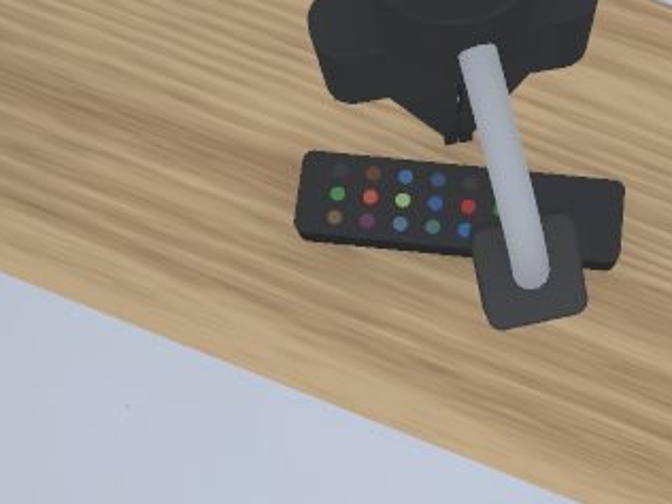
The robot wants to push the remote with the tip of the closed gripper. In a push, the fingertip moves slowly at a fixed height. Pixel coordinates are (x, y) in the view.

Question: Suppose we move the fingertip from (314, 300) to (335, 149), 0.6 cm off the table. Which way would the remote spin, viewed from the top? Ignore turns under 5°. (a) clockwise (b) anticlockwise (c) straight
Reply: a

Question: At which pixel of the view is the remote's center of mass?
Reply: (460, 210)

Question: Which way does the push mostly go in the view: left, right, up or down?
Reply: up
